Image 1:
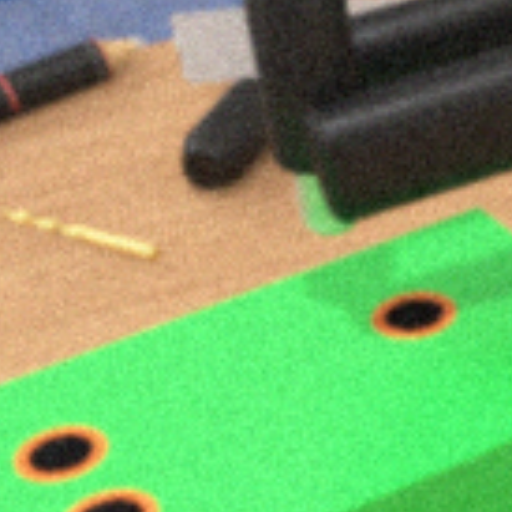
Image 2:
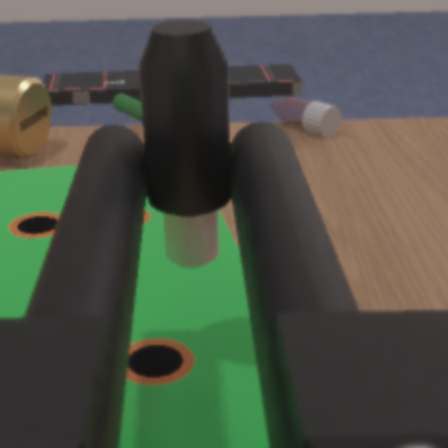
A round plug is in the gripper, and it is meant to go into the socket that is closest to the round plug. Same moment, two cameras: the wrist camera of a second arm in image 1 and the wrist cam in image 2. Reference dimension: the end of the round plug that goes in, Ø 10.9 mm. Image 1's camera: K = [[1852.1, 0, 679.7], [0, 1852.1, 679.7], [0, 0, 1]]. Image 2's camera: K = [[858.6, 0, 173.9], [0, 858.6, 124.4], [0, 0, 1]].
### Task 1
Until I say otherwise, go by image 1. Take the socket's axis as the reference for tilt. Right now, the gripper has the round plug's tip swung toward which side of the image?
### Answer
Left
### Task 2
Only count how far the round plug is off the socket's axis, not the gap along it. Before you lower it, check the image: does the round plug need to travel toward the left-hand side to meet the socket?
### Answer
No
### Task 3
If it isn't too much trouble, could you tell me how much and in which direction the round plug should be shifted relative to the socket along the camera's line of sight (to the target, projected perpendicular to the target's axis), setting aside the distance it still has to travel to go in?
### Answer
6 mm toward the camera
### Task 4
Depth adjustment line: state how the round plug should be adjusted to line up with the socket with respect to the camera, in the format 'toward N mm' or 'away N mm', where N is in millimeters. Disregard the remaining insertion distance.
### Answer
toward 6 mm
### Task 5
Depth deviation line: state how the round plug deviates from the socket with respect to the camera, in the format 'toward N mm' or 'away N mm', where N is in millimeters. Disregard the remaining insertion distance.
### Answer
away 6 mm
